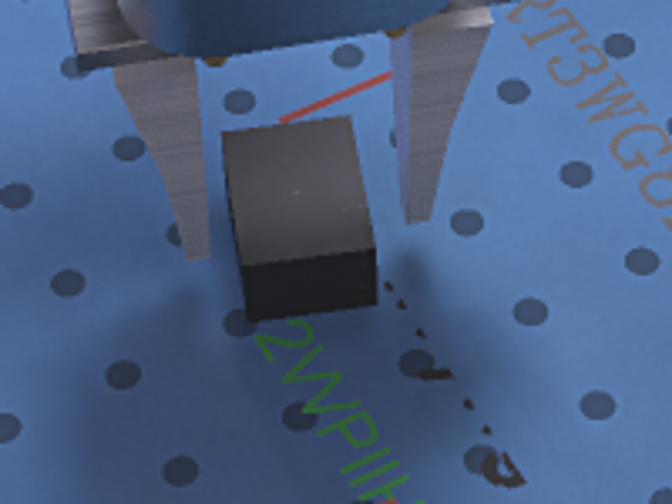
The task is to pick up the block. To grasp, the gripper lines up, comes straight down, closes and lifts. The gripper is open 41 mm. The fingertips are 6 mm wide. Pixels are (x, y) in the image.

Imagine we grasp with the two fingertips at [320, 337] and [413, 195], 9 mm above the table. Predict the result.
It slips out as the fingers close.
